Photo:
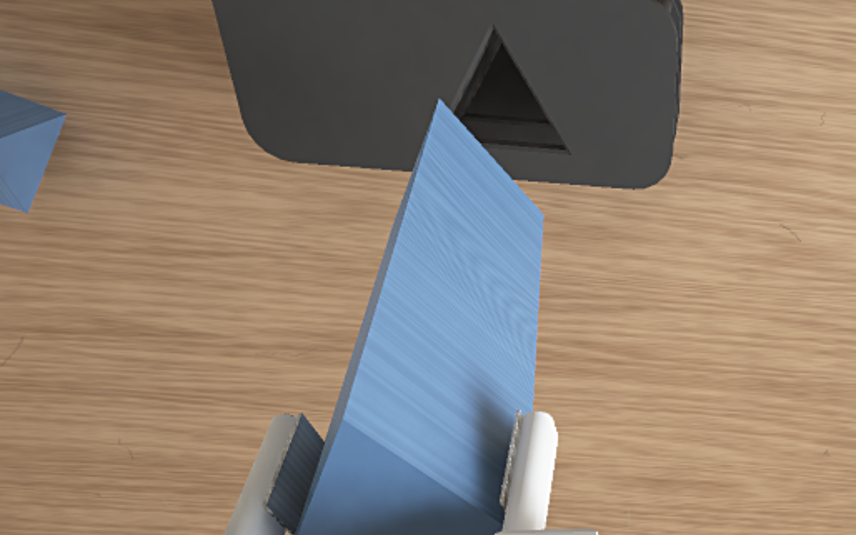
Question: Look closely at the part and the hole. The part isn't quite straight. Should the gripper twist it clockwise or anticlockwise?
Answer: clockwise
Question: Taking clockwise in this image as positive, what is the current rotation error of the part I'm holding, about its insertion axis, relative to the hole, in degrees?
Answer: -4.6°
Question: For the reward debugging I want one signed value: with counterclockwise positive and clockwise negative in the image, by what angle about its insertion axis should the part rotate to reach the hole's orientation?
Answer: -4.6°
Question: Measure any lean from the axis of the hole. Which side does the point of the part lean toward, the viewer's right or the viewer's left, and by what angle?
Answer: The viewer's left, 7.3°
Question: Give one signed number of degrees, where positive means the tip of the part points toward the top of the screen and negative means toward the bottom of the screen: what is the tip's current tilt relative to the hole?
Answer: 10.4
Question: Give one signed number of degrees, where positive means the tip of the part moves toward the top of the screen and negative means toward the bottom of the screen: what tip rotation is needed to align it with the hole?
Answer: -10.4
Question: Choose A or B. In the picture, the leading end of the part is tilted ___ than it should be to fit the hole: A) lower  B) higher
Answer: B
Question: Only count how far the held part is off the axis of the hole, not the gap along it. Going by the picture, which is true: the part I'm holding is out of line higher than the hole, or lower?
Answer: lower
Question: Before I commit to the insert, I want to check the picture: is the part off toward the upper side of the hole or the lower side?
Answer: It's off toward the lower side in the picture.
